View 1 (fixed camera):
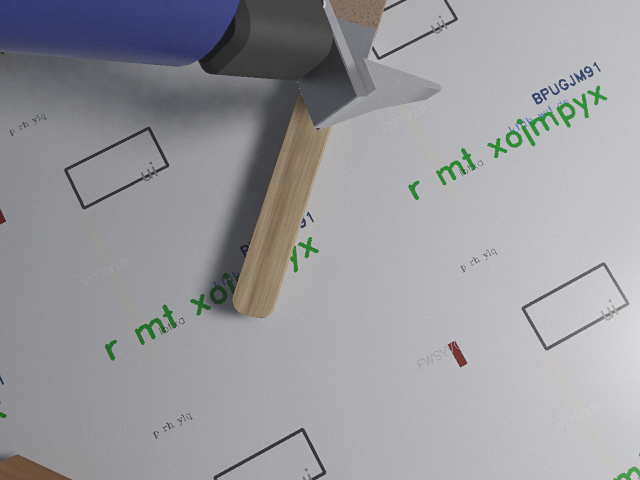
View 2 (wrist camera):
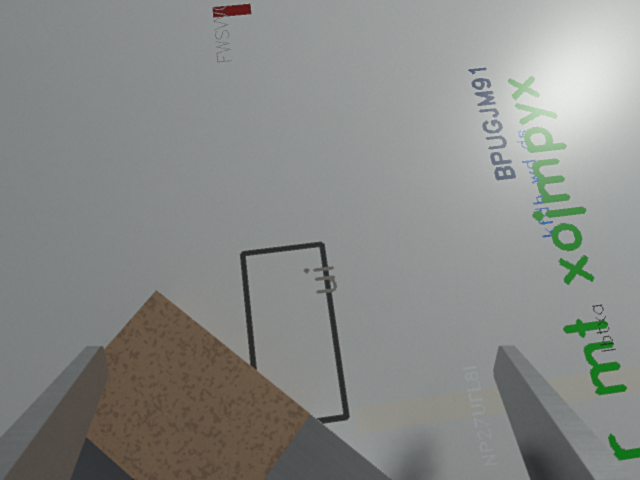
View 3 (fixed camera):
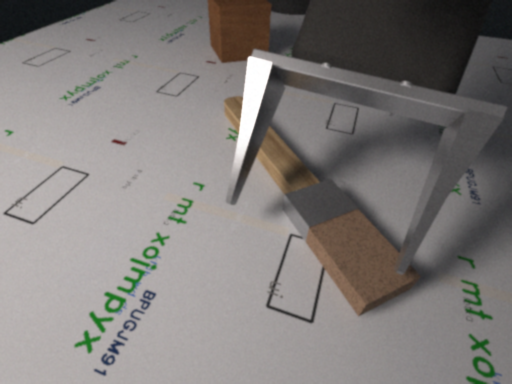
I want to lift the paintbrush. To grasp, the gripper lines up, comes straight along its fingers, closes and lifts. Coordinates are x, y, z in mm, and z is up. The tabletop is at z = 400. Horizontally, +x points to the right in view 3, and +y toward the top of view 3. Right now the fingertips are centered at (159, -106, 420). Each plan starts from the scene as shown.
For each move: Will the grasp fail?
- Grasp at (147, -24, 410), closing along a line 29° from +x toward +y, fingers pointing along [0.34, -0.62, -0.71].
No.
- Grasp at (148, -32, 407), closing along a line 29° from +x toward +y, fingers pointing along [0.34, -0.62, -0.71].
No.
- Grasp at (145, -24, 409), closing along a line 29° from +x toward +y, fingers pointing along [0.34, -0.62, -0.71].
No.
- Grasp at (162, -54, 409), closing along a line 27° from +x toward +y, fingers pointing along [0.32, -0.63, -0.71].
No.
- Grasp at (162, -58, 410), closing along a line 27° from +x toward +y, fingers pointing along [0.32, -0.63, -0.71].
No.
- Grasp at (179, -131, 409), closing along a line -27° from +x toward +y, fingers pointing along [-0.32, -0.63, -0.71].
Yes.
